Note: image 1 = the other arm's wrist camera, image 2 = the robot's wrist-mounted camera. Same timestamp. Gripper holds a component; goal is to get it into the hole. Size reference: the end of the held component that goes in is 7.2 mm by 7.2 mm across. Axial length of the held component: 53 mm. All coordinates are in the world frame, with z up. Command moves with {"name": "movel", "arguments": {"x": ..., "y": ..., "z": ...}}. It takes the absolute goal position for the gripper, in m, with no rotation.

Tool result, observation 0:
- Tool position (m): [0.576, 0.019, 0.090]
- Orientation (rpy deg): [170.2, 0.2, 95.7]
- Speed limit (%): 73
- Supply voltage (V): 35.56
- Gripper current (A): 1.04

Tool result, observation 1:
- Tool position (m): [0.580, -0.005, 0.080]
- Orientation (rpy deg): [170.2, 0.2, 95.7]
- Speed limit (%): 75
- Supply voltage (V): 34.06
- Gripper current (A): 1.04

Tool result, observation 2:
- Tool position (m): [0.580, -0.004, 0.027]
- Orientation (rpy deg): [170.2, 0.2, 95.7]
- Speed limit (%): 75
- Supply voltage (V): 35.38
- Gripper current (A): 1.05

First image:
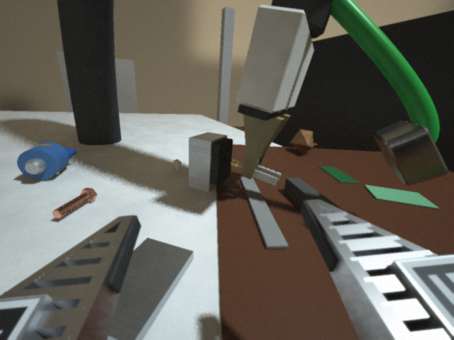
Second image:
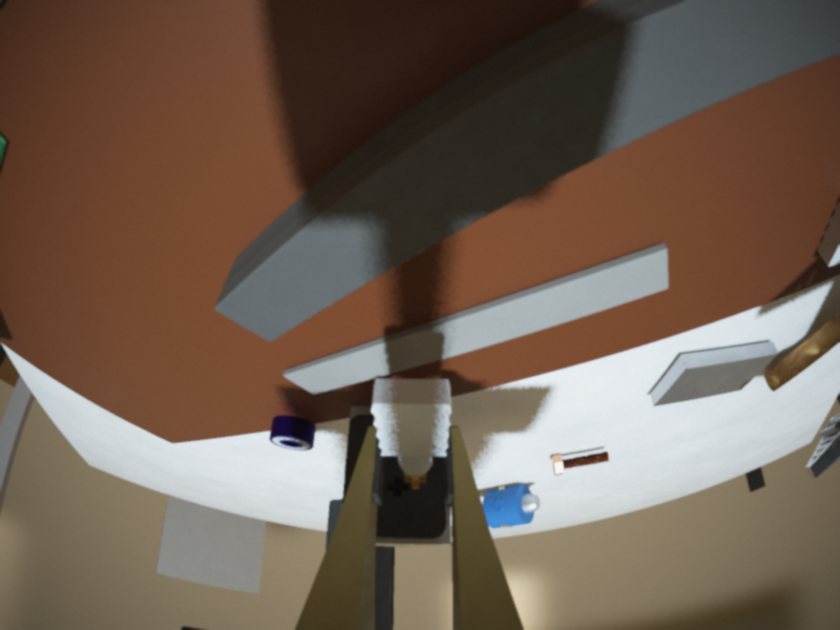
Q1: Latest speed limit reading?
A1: 75%
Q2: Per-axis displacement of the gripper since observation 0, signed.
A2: [0.004, -0.023, -0.063]
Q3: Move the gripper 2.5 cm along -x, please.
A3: {"name": "movel", "arguments": {"x": 0.555, "y": -0.004, "z": 0.027}}
